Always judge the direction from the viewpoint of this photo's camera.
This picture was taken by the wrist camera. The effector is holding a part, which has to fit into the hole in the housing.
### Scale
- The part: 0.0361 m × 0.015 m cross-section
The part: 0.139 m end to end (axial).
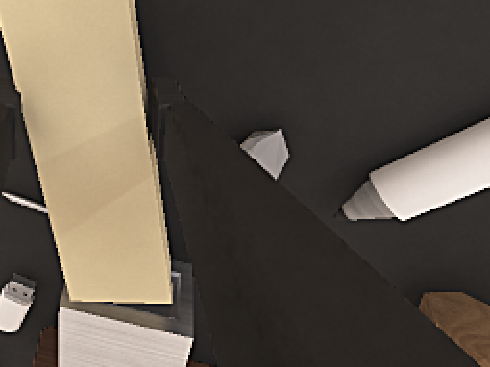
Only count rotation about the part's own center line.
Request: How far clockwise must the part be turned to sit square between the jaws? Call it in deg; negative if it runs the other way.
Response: -8
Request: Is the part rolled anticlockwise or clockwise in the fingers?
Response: clockwise
